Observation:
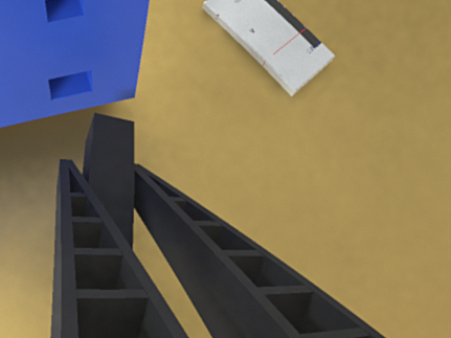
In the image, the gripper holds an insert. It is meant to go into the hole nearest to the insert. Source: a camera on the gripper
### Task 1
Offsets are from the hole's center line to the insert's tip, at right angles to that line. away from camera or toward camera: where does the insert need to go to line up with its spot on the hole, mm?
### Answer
toward camera, 9.3 mm
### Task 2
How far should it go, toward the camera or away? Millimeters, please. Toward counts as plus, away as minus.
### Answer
+9.3 mm
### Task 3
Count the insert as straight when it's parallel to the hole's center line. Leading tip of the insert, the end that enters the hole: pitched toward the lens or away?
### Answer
Away
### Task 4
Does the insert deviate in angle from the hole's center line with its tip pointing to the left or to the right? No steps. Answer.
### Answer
right
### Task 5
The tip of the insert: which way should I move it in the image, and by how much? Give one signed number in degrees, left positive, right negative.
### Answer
13°
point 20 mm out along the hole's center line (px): [86, 141]
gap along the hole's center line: 14.9 mm
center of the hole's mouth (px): [71, 85]
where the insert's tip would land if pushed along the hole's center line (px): [98, 92]
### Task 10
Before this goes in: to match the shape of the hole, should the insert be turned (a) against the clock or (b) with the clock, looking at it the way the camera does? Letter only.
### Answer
a
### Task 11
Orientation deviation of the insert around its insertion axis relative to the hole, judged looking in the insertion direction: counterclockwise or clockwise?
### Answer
clockwise
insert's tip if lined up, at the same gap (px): [82, 126]
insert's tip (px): [109, 131]
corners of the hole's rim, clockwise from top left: [48, 79], [92, 70], [92, 91], [51, 100]
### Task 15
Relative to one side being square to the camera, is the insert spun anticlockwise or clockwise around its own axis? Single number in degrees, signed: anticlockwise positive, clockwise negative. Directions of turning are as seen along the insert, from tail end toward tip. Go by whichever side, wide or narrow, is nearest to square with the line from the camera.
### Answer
-12
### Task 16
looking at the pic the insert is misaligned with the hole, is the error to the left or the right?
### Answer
to the right
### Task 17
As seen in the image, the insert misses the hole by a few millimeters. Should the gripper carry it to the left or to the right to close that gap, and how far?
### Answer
To the left, 7.9 mm
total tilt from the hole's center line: 30 degrees
